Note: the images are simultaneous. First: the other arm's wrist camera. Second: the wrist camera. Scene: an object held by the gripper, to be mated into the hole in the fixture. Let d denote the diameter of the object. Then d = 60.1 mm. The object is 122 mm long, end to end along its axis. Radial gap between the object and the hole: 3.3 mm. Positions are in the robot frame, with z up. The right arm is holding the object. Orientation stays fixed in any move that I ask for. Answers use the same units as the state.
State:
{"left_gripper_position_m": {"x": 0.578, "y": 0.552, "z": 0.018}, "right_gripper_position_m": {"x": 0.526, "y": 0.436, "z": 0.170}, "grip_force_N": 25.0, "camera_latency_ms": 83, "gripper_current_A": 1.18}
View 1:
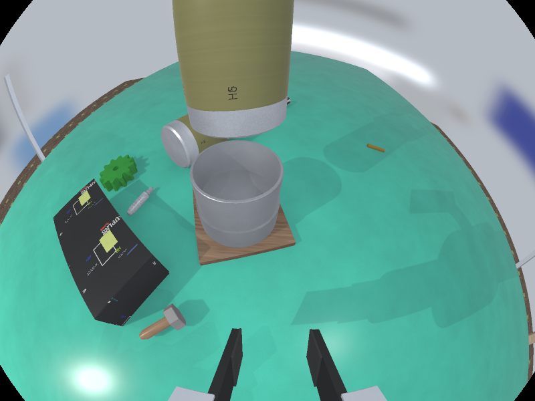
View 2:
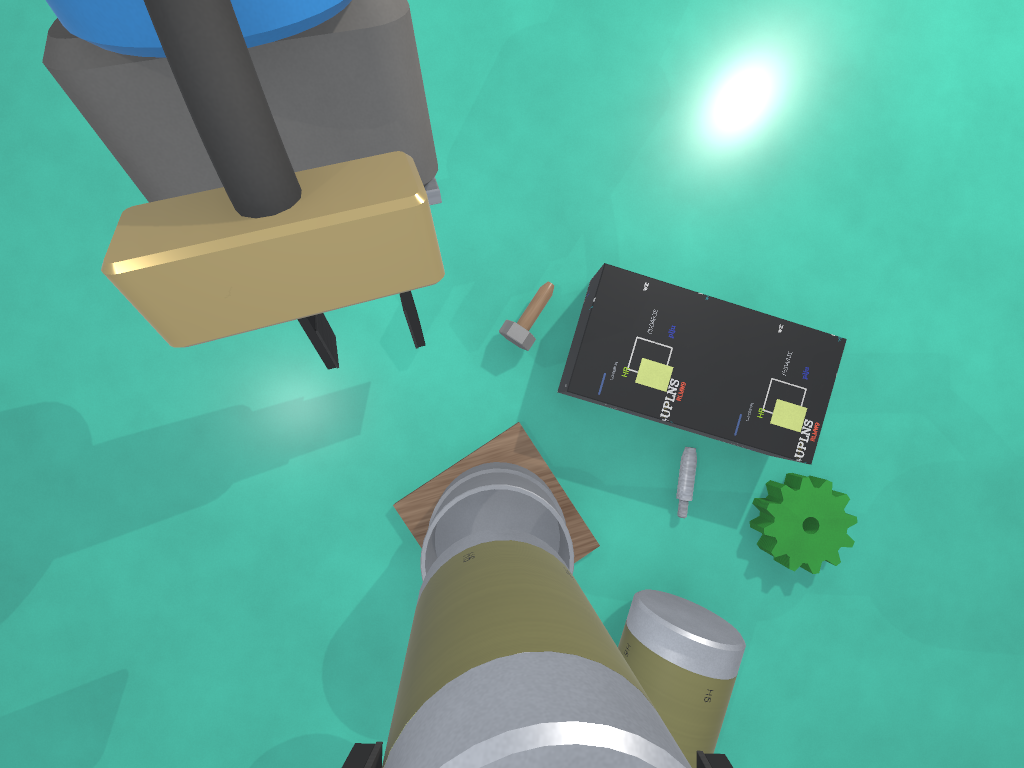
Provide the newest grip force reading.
25.0 N
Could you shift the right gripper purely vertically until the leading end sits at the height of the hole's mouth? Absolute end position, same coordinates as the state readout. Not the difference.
{"x": 0.526, "y": 0.436, "z": 0.130}
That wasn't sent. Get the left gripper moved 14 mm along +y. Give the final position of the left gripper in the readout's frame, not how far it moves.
{"x": 0.578, "y": 0.566, "z": 0.018}
